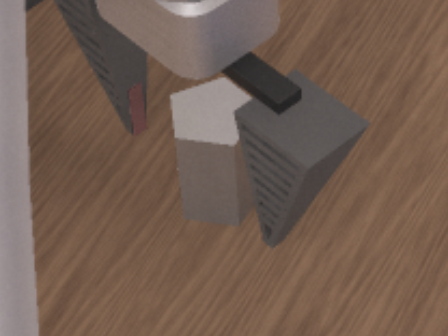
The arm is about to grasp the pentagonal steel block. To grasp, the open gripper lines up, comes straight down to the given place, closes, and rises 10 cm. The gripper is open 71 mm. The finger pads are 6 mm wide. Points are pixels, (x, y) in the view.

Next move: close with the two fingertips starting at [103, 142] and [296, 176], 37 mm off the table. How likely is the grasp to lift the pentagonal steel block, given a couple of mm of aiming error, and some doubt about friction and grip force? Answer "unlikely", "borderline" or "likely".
borderline
